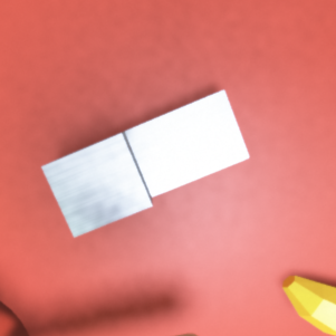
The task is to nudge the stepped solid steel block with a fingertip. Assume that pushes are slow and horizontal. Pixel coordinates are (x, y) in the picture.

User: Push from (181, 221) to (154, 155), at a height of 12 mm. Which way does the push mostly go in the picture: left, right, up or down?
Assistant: up

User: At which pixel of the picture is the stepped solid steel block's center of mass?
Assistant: (131, 167)

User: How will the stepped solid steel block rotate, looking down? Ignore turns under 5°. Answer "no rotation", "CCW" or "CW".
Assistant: CCW
